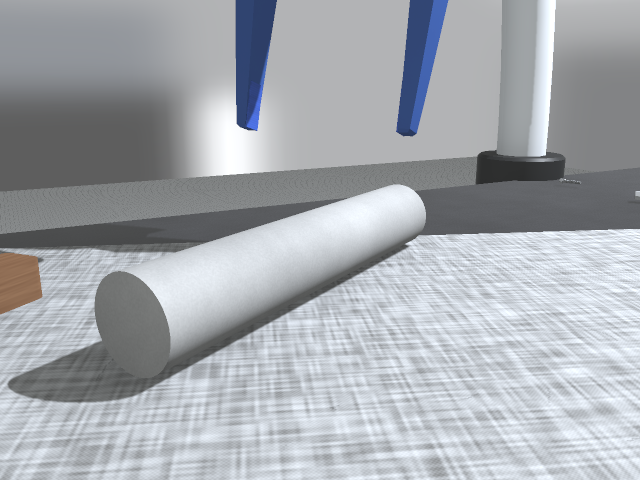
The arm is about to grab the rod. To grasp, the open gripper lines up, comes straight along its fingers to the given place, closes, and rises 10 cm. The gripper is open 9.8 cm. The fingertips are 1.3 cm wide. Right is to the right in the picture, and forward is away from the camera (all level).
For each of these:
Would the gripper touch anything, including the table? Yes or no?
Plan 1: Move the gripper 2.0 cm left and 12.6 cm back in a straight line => No
